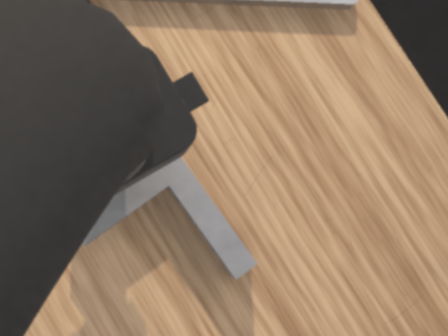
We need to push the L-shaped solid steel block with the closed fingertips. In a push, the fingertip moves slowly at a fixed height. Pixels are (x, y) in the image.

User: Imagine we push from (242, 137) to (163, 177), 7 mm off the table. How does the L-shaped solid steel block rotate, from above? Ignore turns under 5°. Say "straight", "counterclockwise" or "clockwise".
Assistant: counterclockwise
